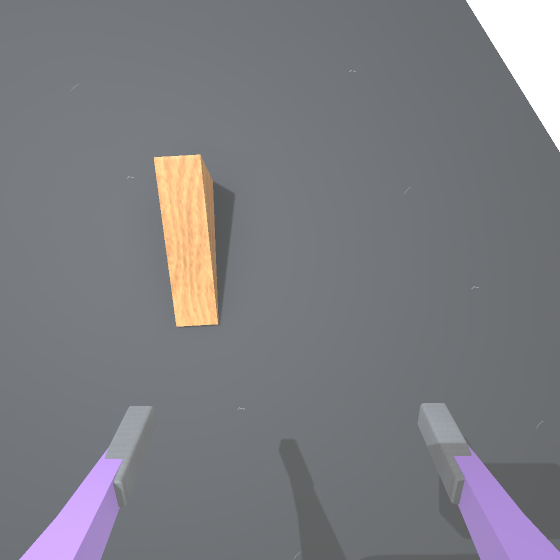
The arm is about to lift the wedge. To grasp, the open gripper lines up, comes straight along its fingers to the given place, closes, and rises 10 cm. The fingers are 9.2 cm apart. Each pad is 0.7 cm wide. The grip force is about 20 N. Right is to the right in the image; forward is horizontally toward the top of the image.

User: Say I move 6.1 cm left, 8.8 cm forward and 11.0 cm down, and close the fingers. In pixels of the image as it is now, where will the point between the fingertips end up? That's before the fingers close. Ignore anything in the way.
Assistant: [190, 238]

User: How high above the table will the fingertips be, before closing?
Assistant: 2.2 cm

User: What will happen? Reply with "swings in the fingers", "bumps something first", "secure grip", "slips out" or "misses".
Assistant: secure grip

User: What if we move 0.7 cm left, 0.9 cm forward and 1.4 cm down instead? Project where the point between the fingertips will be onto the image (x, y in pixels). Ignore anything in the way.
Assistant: [267, 384]

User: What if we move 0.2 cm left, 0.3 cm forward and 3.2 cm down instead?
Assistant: [280, 392]

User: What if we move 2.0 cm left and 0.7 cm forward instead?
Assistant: [230, 395]

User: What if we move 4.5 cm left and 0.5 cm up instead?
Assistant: [154, 418]

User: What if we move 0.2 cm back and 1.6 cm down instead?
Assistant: [286, 411]

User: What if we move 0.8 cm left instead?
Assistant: [262, 415]

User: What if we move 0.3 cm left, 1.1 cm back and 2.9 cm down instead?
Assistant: [279, 427]
